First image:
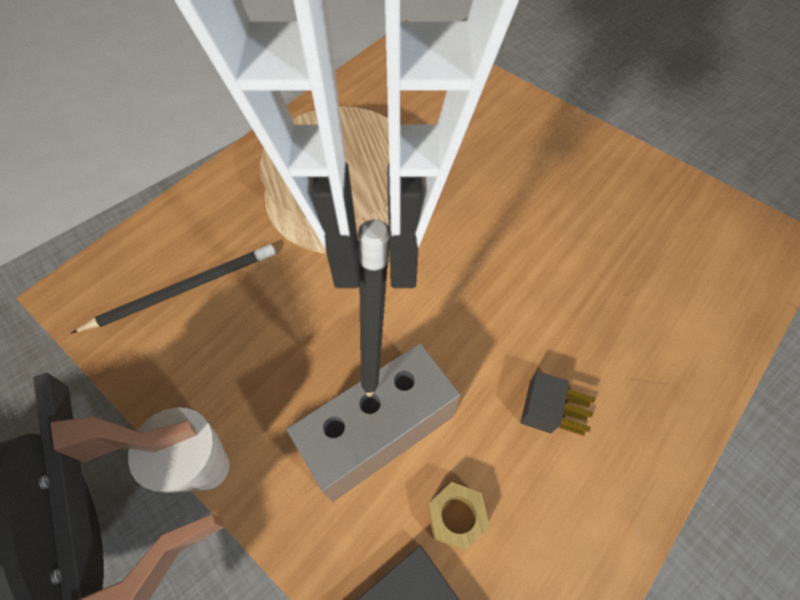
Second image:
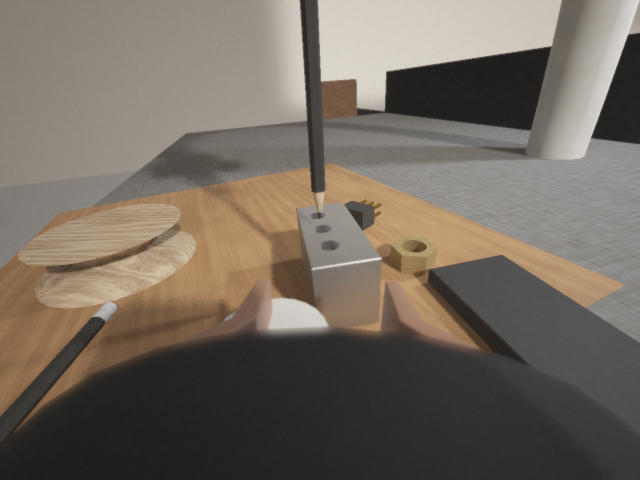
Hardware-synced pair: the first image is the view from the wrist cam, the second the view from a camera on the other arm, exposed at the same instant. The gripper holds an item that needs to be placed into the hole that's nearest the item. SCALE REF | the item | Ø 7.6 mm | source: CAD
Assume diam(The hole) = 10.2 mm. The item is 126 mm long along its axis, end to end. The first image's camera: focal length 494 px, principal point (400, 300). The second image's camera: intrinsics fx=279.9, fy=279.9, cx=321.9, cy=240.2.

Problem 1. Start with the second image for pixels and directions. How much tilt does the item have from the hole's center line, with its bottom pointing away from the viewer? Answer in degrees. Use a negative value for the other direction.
-3.3
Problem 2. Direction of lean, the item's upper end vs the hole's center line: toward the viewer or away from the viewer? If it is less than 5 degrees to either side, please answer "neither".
neither
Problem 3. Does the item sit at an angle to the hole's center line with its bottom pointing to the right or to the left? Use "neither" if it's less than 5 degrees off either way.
neither
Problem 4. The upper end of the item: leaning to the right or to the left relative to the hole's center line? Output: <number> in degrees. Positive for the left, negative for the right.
-1.5
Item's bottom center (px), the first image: (369, 396)
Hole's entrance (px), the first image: (370, 403)
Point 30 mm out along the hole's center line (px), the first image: (366, 381)
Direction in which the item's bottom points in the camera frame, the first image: [-0.06, 0.48, 0.87]
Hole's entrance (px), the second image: (322, 228)
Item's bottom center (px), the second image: (319, 218)
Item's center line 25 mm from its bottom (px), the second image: (317, 173)
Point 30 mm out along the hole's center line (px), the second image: (318, 176)
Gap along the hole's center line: 6.3 mm
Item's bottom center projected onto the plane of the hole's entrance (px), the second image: (320, 228)
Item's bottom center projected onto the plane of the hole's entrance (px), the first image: (370, 400)
